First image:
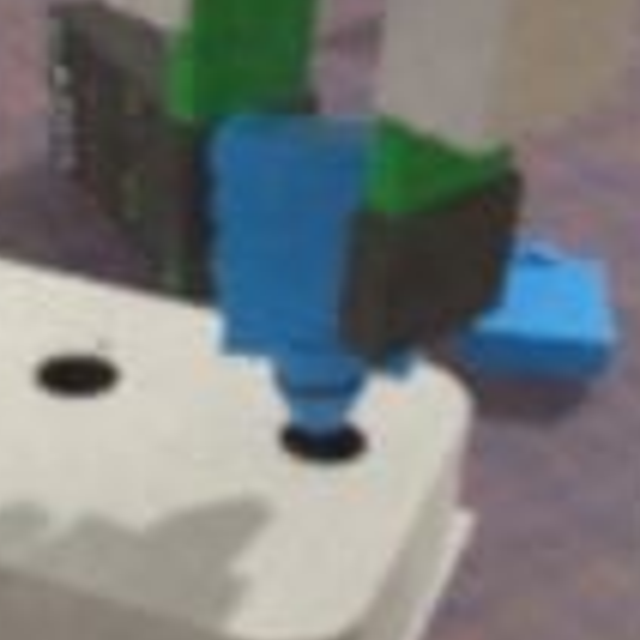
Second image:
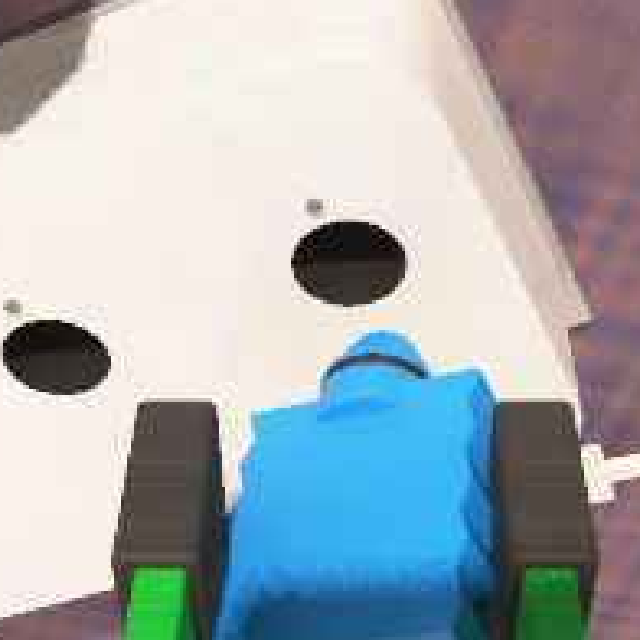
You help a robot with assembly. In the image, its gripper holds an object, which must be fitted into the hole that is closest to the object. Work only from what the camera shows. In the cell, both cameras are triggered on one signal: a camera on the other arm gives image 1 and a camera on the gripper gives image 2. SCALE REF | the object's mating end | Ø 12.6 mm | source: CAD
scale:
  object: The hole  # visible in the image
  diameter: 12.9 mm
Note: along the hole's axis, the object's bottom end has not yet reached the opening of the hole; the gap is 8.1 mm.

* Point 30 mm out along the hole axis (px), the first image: (341, 245)
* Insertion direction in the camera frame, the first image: [-0.04, 0.83, 0.55]

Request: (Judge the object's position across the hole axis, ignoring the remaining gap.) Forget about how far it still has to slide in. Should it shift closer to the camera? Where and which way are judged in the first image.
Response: No

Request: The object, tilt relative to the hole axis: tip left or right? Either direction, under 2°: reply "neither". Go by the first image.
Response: Right
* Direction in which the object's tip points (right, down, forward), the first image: [0.04, 0.88, 0.47]
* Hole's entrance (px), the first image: (322, 439)
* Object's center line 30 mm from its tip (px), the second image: (352, 584)
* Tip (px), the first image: (320, 417)
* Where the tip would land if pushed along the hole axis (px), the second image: (384, 302)
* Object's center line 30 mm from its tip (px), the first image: (319, 202)

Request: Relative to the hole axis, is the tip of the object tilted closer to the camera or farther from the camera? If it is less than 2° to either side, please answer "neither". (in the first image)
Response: Closer

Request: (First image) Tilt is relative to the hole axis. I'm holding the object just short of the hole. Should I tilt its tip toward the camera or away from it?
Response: Away from the camera.
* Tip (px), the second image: (385, 353)
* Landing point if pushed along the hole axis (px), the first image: (315, 468)
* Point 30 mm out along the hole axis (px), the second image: (348, 478)
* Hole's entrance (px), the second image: (349, 264)

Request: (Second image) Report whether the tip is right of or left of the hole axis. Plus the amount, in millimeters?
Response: Right, 3.9 mm
